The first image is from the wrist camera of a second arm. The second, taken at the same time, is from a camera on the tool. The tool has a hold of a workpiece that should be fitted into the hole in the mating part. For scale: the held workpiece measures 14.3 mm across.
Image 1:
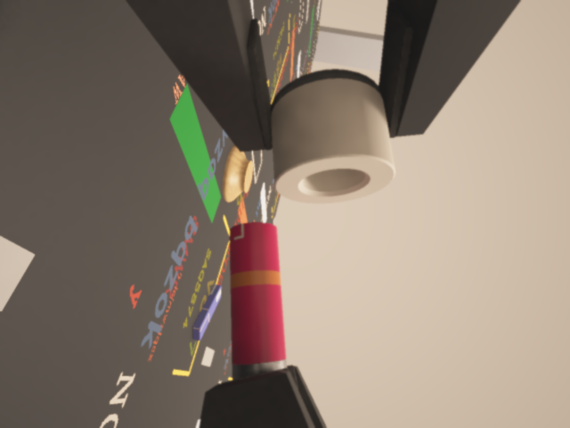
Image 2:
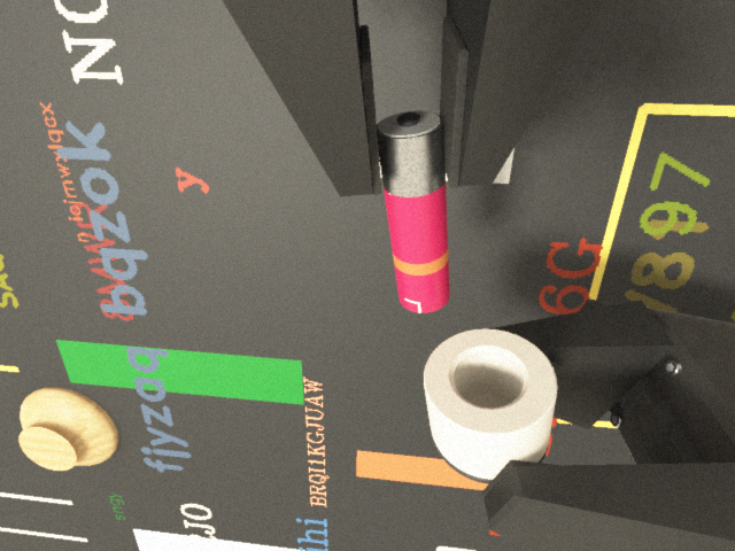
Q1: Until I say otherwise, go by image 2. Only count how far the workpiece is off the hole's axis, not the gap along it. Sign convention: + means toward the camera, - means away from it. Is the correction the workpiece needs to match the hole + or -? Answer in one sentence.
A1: The correction is +.
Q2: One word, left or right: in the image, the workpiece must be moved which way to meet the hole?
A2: right
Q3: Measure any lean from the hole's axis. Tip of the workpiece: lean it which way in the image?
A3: Right
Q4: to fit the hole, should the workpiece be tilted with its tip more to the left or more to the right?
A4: right
